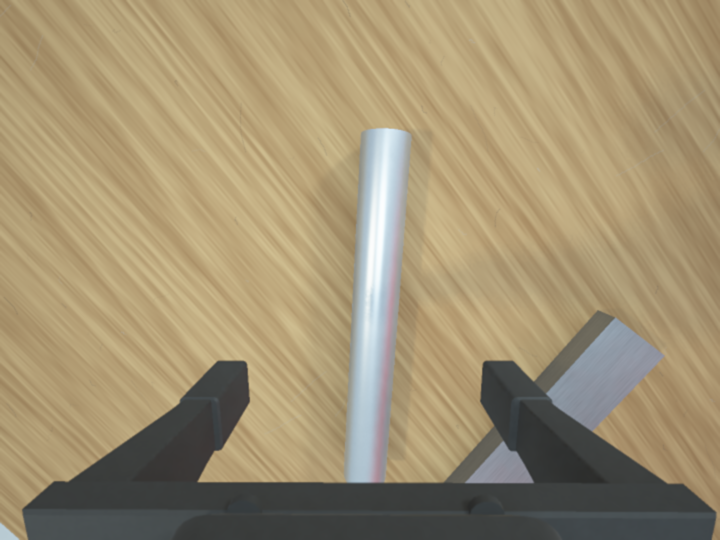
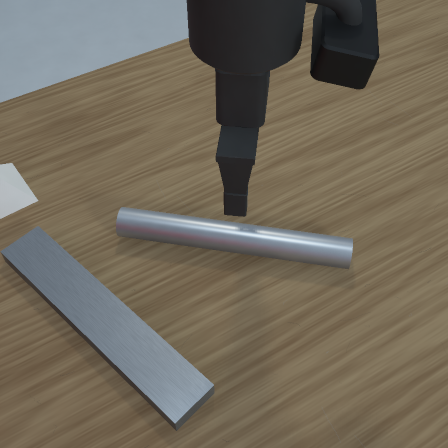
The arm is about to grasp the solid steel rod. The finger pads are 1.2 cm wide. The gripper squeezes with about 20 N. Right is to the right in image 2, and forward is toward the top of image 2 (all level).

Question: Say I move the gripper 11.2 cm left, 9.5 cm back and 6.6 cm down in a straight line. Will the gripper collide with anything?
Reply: No.
